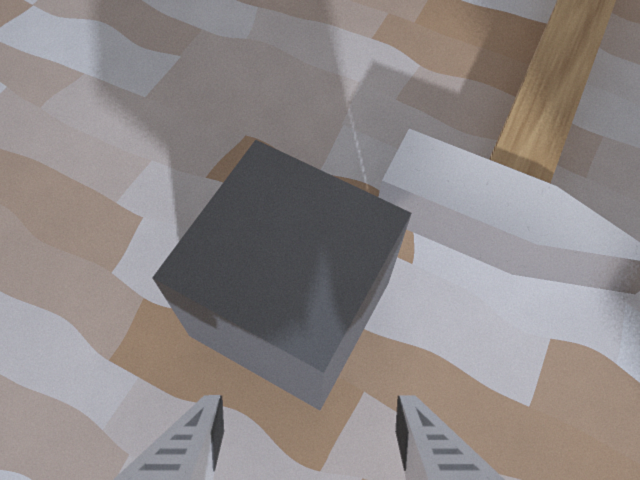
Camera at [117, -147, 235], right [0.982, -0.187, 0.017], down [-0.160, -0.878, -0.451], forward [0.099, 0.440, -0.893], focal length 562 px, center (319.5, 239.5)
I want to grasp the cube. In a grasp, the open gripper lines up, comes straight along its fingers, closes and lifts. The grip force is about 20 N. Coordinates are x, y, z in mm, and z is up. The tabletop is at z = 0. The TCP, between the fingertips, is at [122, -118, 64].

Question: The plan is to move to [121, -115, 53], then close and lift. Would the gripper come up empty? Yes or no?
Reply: Yes

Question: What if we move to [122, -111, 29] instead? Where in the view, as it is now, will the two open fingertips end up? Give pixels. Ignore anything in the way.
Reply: [234, 410] and [377, 410]

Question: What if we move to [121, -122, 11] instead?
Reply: [241, 450] and [377, 450]
